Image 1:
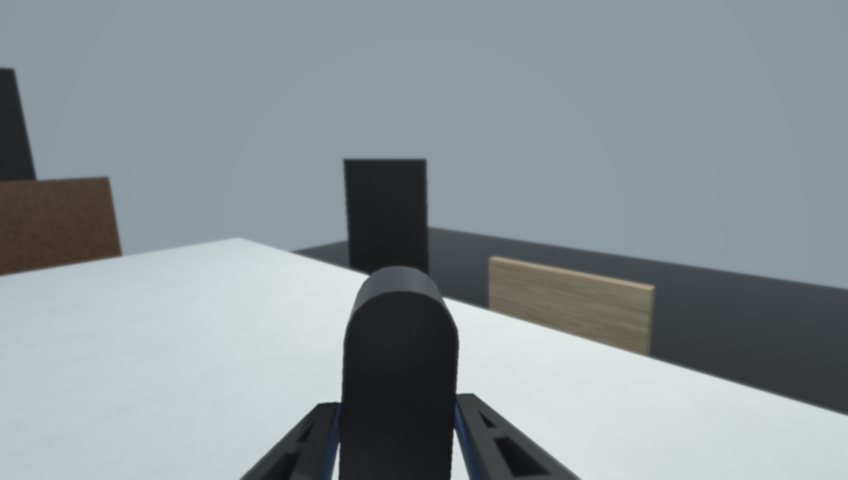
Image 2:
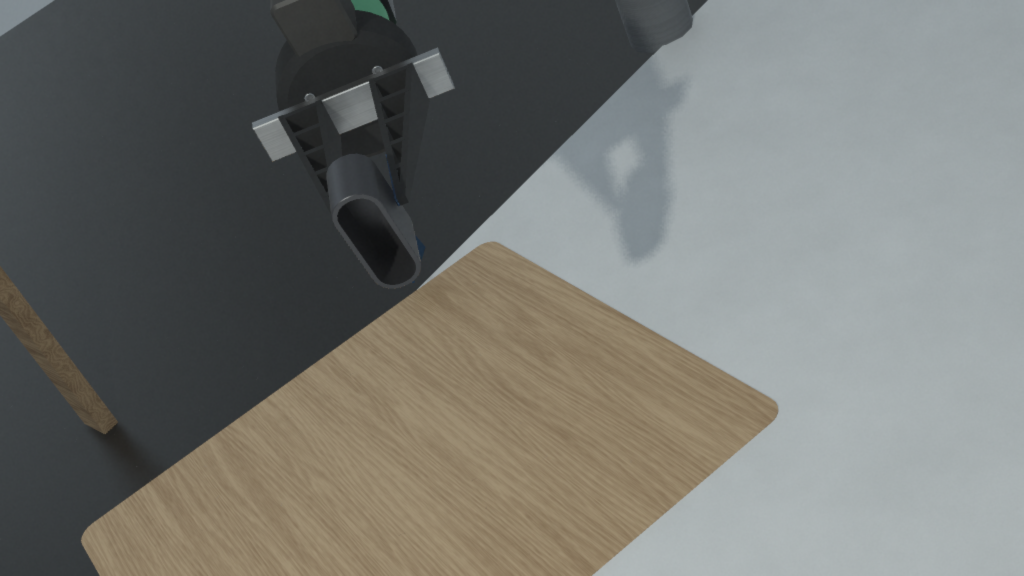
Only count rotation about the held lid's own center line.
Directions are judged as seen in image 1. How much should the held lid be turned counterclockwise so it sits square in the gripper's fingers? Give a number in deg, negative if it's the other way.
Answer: 5
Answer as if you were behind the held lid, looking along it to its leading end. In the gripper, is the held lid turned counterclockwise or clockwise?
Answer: clockwise
